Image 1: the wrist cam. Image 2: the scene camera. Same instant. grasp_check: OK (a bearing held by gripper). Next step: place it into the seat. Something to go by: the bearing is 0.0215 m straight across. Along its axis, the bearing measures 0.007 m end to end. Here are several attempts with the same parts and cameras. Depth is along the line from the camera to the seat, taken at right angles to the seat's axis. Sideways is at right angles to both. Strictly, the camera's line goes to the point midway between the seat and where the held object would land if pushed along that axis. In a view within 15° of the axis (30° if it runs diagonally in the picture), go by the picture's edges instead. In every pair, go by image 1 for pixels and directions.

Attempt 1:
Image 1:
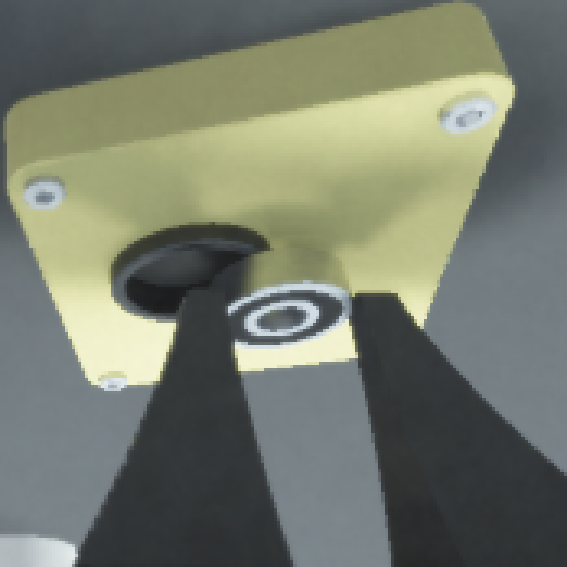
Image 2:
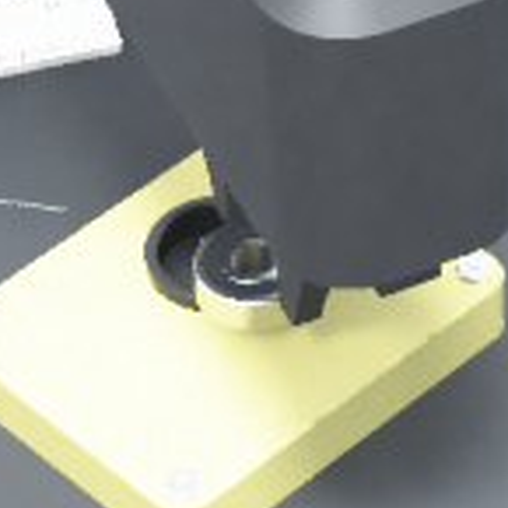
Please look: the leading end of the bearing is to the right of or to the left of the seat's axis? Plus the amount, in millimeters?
Right, 13 mm
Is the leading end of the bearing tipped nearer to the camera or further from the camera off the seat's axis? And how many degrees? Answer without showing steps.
Further, 1°
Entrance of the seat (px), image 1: [191, 286]
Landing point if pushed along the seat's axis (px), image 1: [273, 282]

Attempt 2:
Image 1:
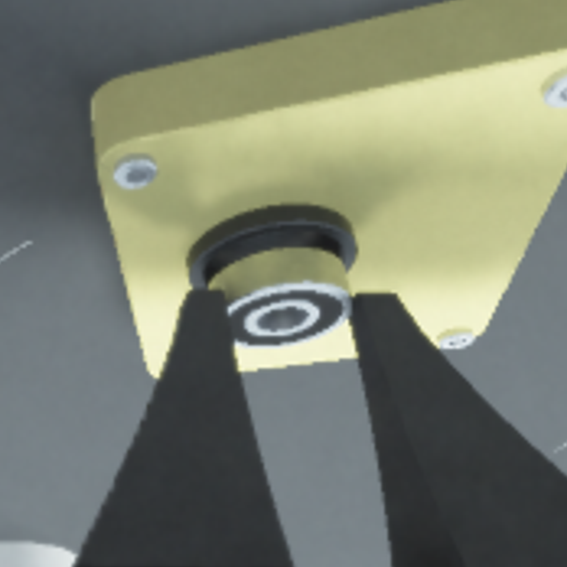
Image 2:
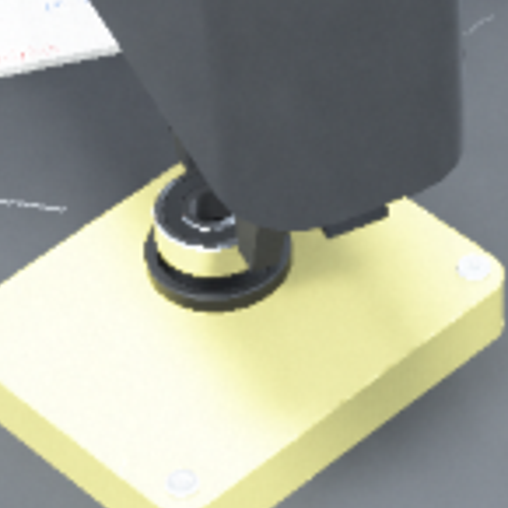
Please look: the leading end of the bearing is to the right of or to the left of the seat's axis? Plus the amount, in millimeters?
0 mm
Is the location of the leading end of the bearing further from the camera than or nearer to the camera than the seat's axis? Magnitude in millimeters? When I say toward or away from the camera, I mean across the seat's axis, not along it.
0 mm
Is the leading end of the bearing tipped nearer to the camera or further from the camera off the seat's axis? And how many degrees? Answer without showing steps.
0°
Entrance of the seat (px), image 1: [271, 270]
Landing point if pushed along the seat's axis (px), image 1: [271, 270]

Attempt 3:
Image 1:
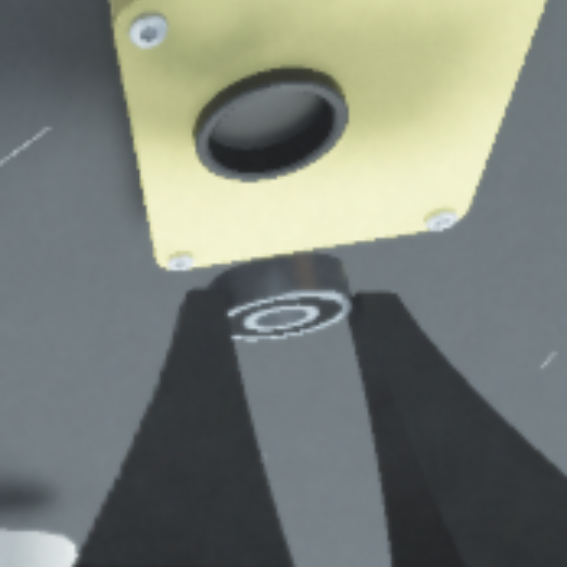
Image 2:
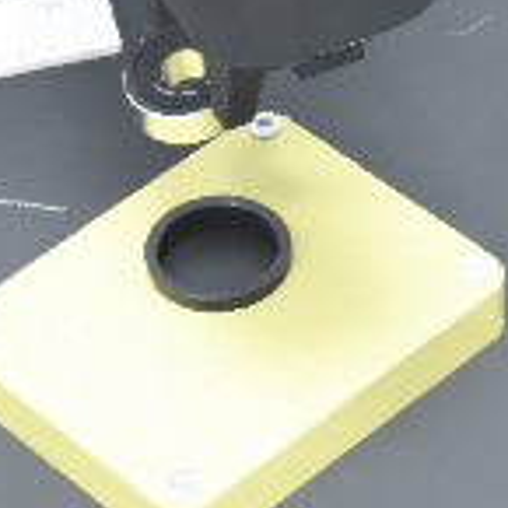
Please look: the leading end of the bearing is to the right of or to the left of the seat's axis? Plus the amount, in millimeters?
Left, 5 mm
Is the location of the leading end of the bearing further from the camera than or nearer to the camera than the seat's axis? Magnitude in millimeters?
Nearer, 2 mm
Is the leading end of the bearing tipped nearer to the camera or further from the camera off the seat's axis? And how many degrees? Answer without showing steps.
Nearer, 9°
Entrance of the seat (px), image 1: [270, 136]
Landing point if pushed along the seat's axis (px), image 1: [242, 136]

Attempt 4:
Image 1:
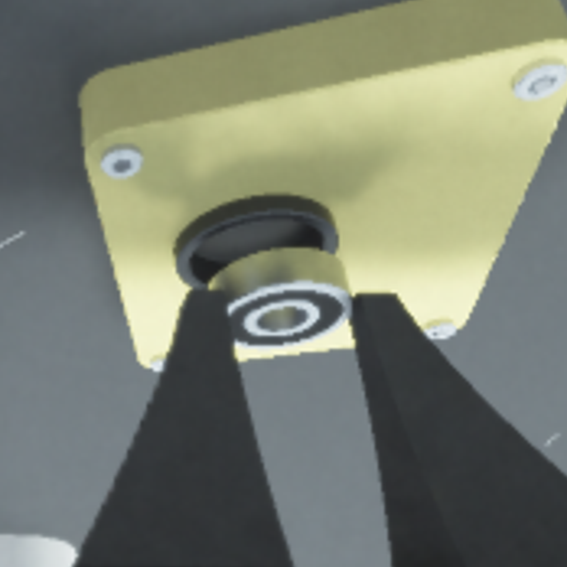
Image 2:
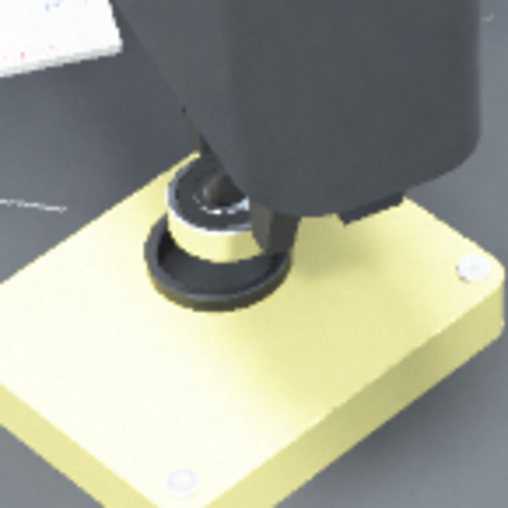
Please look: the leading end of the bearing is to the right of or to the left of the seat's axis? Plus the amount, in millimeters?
Right, 2 mm
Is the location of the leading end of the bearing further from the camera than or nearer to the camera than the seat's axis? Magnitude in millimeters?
Nearer, 2 mm
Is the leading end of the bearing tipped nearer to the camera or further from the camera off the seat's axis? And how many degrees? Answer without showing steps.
0°
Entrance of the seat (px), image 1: [255, 259]
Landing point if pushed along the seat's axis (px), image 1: [267, 252]
